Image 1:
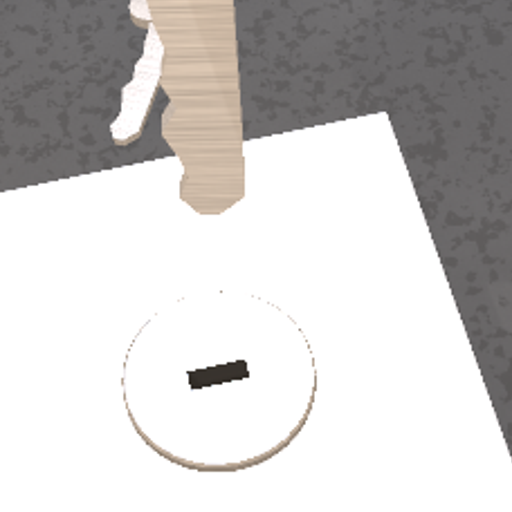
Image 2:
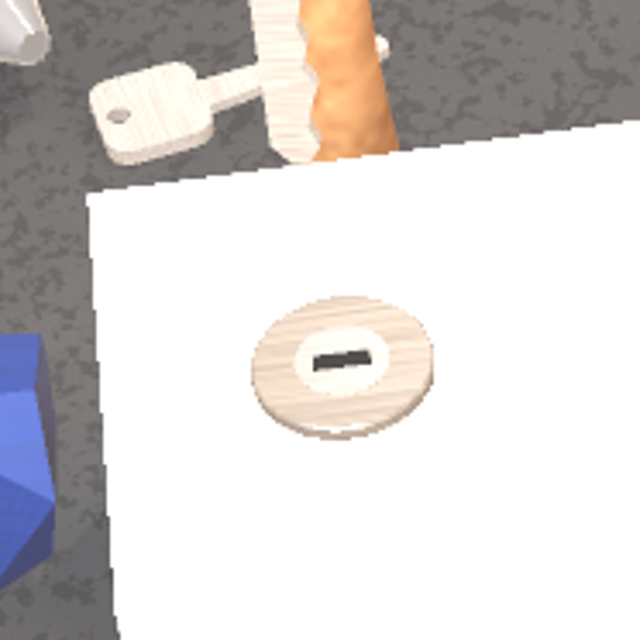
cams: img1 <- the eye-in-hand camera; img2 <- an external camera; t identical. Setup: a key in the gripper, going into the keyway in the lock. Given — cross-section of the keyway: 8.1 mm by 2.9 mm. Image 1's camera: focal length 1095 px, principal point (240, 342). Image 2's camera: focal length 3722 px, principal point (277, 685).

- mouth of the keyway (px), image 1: (218, 374)
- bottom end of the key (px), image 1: (210, 205)
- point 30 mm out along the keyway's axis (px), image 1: (201, 258)
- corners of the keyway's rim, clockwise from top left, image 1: (186, 371), (245, 358), (250, 377), (190, 391)
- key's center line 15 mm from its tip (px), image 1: (198, 110)
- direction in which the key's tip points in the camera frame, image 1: [0.04, 0.44, 0.90]
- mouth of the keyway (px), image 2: (342, 360)
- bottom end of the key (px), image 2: (301, 158)
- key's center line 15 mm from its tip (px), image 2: (289, 72)
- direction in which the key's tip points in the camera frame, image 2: [0.10, 0.62, 0.78]
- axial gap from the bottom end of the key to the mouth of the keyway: 39.0 mm
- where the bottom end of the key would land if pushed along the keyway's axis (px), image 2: (329, 363)
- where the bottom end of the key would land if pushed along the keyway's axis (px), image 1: (230, 369)
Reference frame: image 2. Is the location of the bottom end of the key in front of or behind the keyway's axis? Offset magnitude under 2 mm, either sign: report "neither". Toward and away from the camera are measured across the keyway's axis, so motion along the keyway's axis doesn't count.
neither
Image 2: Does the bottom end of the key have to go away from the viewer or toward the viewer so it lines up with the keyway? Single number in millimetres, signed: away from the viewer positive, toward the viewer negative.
0.4
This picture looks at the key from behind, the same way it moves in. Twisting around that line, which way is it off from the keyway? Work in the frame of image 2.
Clockwise.
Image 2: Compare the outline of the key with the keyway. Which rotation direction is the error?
Clockwise
